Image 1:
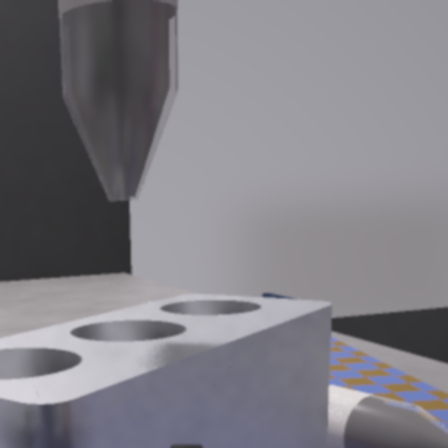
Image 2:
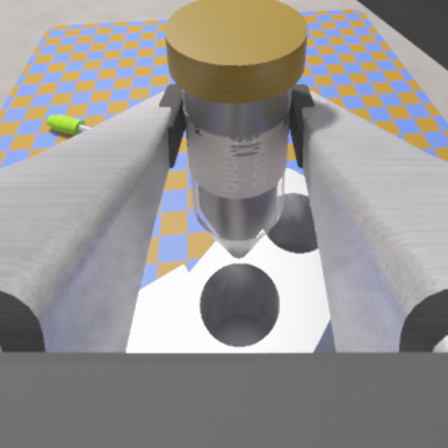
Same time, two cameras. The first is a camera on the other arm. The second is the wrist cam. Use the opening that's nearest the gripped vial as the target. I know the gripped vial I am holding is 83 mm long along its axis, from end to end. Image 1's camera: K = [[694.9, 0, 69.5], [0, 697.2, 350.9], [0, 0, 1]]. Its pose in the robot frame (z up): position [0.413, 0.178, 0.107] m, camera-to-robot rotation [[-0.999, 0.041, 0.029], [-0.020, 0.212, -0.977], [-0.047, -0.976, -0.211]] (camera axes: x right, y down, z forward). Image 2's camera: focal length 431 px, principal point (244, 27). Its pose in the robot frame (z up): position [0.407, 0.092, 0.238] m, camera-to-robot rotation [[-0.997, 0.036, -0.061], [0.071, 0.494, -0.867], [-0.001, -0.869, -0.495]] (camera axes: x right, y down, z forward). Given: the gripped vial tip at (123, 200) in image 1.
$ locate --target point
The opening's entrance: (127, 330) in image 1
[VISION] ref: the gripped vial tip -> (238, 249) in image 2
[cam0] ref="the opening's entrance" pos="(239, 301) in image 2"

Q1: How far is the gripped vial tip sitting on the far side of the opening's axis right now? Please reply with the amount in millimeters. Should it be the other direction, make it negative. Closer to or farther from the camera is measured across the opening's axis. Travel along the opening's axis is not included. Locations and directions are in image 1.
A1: -0.6
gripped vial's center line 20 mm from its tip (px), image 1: (121, 113)
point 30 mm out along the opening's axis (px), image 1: (124, 207)
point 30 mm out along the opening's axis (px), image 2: (239, 250)
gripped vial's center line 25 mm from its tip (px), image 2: (238, 196)
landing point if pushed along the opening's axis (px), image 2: (239, 303)
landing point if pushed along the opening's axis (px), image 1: (127, 330)
